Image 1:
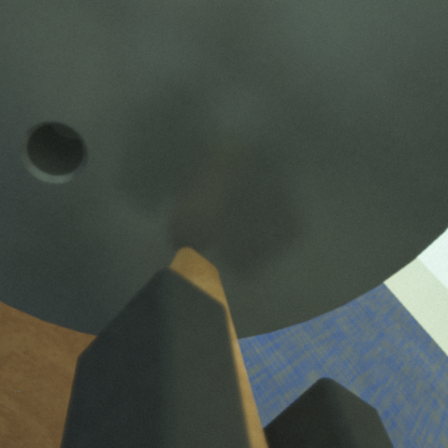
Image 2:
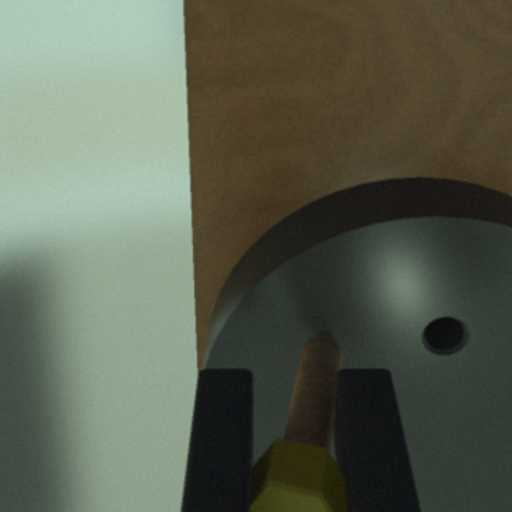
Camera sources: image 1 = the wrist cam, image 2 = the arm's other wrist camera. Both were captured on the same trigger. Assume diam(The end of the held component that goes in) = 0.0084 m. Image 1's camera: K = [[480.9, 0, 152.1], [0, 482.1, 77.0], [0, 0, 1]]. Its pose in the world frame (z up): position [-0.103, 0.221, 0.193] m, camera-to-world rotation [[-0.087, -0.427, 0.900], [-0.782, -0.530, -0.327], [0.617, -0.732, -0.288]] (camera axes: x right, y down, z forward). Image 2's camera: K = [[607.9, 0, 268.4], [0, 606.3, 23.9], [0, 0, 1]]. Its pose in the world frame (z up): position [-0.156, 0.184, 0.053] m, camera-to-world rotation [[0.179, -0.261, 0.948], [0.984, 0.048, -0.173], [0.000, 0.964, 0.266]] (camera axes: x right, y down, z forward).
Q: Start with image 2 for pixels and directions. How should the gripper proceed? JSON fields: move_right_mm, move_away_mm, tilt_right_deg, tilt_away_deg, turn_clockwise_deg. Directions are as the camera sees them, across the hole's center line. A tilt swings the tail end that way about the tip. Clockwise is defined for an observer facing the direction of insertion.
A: {"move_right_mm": 25.3, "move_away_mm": 7.2, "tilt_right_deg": 12, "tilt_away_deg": 4, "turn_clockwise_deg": 0}

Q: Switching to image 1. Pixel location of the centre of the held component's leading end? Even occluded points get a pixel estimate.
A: [185, 253]

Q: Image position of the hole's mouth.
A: [53, 153]

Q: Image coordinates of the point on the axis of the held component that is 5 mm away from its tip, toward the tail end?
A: [191, 279]

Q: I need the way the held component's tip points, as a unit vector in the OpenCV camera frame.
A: [-0.11, -0.46, 0.88]

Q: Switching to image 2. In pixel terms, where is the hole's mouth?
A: [445, 336]

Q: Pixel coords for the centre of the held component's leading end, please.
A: [325, 335]

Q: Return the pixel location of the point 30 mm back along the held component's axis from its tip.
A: [303, 463]

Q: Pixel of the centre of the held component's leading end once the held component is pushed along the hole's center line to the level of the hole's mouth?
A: [325, 333]

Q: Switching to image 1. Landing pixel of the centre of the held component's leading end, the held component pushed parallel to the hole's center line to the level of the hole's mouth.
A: [185, 250]
